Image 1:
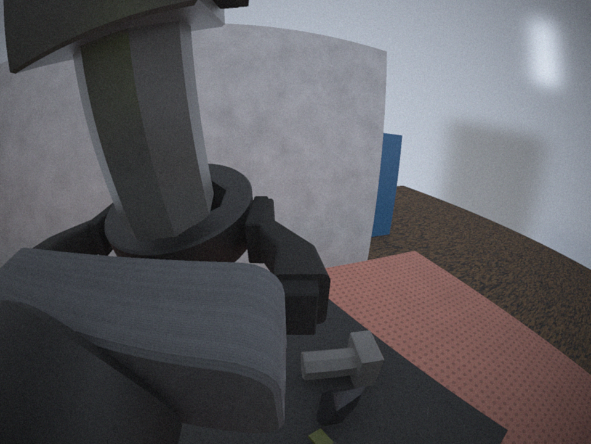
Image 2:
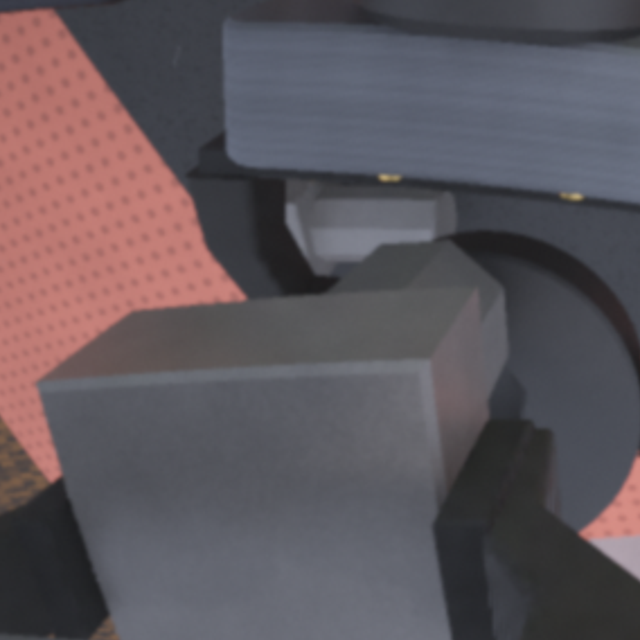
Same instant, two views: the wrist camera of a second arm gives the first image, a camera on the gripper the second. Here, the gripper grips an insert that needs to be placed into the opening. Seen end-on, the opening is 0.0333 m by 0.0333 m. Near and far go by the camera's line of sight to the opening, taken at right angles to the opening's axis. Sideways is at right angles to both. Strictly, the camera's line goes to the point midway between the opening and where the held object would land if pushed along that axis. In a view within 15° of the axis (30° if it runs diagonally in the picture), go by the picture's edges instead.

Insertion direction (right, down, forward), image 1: [0.00, 0.79, 0.62]
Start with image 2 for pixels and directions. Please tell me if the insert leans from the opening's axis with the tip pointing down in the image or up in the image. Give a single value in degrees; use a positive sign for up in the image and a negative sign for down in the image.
1
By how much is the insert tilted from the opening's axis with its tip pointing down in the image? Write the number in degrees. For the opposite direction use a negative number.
-1
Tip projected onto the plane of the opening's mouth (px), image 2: [435, 308]
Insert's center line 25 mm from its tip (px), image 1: [150, 146]
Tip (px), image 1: [168, 211]
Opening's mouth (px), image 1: [187, 197]
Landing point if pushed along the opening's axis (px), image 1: [175, 230]
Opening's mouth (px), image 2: [443, 412]
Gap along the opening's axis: 8.9 mm
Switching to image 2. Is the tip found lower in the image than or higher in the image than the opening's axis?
Higher
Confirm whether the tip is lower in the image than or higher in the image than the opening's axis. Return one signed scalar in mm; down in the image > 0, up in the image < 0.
-23.1
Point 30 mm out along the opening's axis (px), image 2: [406, 477]
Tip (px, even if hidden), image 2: [424, 321]
